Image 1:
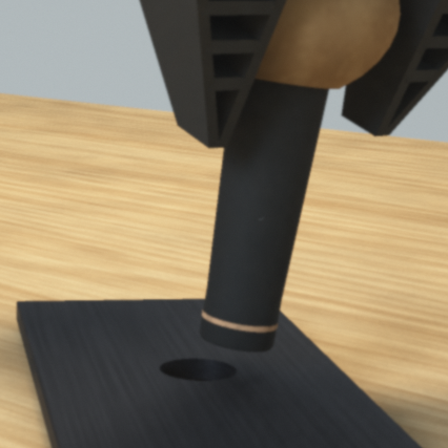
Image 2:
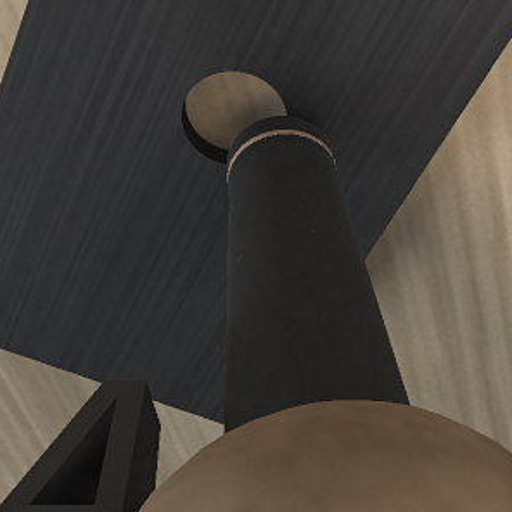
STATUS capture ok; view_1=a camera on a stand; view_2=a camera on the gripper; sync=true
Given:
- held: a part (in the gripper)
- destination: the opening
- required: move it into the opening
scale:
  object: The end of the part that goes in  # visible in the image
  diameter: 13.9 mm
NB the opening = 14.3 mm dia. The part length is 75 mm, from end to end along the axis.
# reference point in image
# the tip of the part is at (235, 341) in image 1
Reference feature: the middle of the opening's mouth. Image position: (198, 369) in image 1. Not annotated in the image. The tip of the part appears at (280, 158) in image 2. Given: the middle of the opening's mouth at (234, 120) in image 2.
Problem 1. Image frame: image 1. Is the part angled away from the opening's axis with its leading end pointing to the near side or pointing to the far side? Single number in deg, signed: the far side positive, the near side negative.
-1
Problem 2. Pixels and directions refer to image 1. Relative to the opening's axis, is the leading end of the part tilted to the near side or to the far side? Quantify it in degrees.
Near side, 1°
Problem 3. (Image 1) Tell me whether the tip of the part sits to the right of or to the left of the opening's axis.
Right
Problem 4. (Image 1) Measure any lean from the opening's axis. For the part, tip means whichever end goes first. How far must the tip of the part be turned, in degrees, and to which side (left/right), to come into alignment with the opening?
7 degrees, right
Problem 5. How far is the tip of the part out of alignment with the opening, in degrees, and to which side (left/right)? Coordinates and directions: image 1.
7 degrees, left
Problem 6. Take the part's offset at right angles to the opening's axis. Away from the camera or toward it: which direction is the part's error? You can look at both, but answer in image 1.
Away from the camera.
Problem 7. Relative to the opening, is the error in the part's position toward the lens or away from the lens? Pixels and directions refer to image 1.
Away from the lens
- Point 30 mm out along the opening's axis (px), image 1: (203, 209)
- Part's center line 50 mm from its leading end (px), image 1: (282, 73)
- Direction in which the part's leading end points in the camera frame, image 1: [-0.15, 0.98, 0.16]
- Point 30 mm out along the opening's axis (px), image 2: (211, 253)
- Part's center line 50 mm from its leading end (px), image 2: (328, 494)
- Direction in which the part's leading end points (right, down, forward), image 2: [-0.11, -0.57, 0.81]
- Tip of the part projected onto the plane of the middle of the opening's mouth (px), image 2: (281, 139)
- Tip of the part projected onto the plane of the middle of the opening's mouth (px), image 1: (234, 368)
